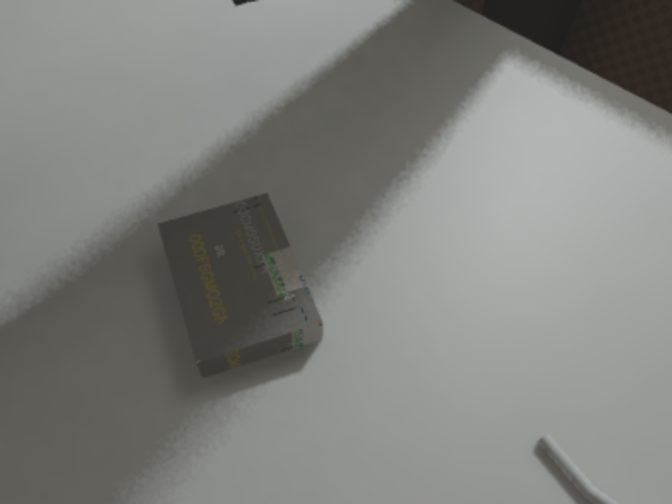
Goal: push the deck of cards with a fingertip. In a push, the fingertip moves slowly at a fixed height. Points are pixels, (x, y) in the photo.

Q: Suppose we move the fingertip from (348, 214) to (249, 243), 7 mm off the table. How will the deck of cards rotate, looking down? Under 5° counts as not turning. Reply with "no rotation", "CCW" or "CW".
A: CCW
